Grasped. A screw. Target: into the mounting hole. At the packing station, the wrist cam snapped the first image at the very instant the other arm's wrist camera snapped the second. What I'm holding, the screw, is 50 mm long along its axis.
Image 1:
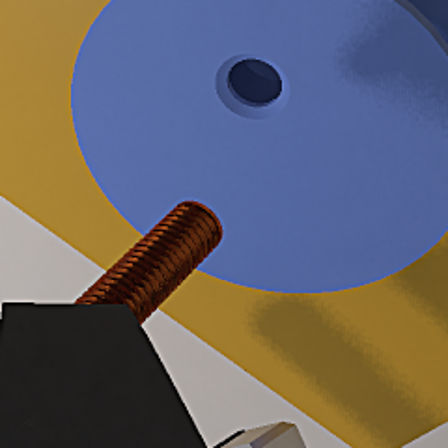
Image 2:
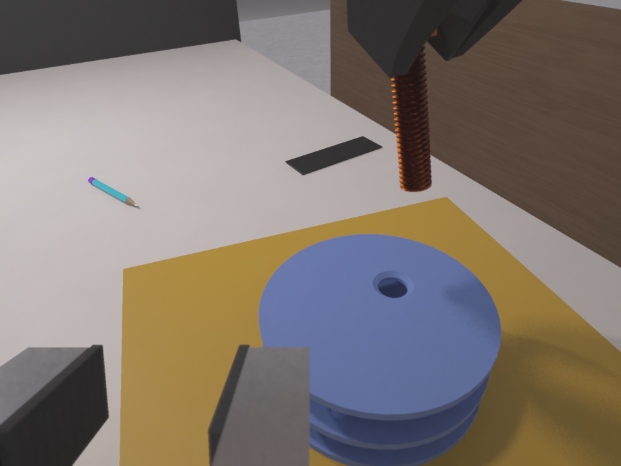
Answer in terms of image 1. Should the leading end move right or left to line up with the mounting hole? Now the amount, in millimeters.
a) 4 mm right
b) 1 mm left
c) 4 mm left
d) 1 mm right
c

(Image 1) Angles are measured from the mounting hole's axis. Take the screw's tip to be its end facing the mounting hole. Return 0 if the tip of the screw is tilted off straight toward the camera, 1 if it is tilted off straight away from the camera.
0

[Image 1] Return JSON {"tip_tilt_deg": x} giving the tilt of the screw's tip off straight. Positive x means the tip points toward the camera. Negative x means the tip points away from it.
{"tip_tilt_deg": 3}

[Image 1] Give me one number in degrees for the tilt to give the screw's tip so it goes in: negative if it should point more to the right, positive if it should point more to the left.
+11°

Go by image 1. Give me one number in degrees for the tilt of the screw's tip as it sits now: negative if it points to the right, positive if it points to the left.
-11°

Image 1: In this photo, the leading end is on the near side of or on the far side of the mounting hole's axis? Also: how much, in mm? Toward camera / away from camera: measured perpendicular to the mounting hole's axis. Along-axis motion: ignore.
1 mm to the near side
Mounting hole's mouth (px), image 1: (251, 87)
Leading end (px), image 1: (198, 223)
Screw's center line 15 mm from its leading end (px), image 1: (150, 271)
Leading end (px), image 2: (415, 186)
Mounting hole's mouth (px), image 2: (393, 284)
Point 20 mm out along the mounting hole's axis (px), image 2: (397, 242)
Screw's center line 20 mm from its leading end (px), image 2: (411, 122)
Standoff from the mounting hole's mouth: 45 mm
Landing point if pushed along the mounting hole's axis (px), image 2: (402, 290)
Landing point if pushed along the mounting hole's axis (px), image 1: (272, 92)

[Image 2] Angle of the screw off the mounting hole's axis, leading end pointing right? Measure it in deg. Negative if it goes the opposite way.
10

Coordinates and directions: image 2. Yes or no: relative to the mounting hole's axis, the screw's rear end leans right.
No
